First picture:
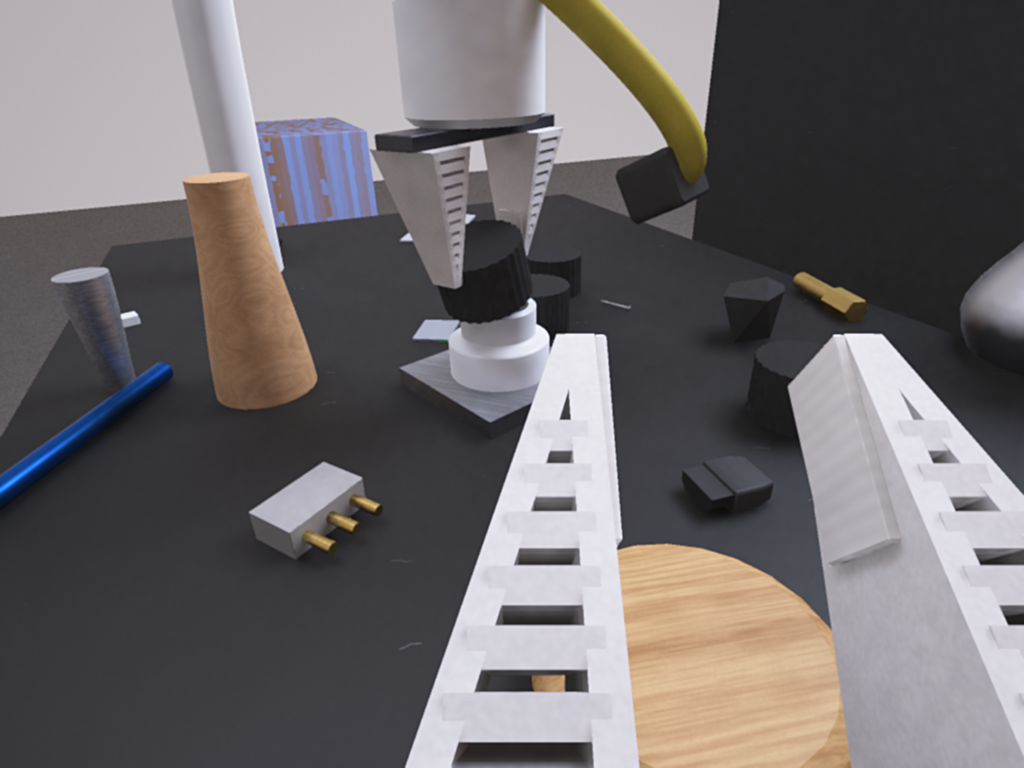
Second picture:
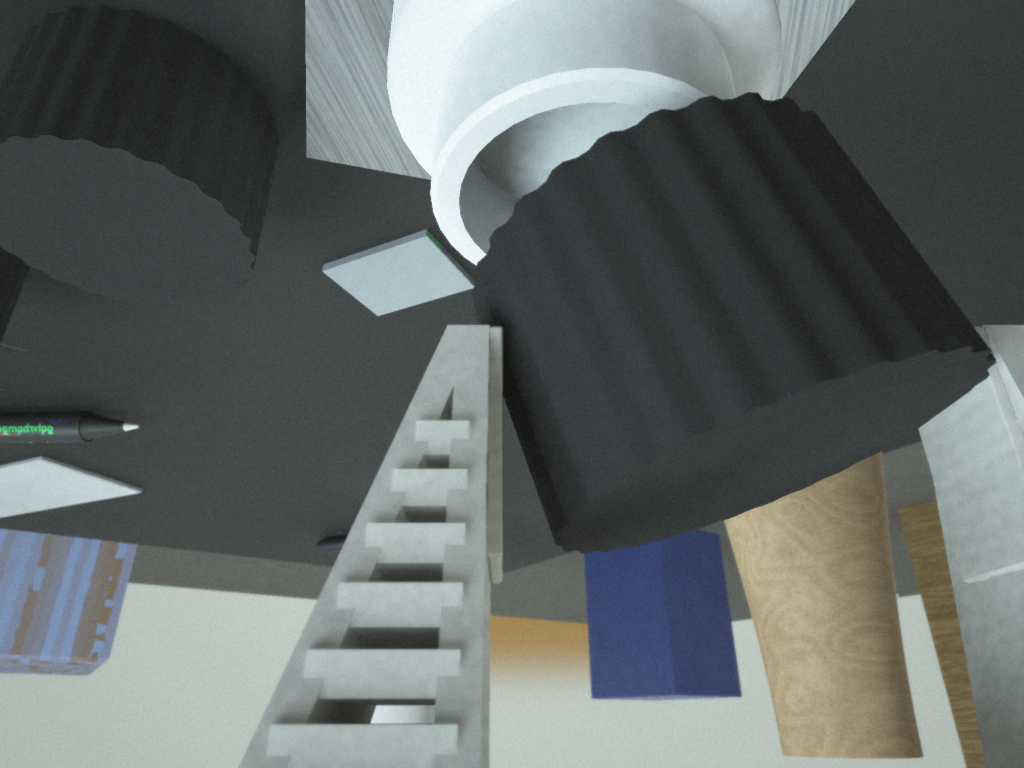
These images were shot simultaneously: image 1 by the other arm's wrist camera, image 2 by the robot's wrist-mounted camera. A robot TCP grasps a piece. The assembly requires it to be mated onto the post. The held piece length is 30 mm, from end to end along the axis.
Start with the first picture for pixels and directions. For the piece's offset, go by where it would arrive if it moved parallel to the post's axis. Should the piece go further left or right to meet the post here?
right
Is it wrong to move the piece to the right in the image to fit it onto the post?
No
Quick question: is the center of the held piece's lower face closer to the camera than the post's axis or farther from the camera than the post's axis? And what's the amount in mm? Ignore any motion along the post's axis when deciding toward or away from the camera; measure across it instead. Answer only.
closer, 5.8 mm
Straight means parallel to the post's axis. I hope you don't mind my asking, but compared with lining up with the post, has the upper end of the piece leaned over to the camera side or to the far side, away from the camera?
Camera side
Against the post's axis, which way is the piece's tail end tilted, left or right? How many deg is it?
left, 11°
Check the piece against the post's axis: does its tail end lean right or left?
left
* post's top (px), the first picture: (497, 304)
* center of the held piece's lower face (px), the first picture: (488, 295)
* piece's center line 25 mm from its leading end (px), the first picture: (476, 252)
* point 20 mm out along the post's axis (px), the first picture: (495, 266)
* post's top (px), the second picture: (586, 206)
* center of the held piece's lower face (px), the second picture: (649, 252)
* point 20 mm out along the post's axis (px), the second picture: (596, 342)
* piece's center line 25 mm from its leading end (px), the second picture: (741, 430)
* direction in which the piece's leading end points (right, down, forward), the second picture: [-0.31, -0.85, 0.43]
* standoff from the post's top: 7.1 mm
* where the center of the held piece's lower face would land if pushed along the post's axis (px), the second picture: (644, 207)
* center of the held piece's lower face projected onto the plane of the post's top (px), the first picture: (489, 308)
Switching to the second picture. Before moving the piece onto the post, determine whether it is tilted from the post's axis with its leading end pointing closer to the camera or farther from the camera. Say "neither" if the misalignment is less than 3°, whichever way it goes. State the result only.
closer
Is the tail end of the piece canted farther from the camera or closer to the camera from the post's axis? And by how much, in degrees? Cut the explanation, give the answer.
farther, 4°
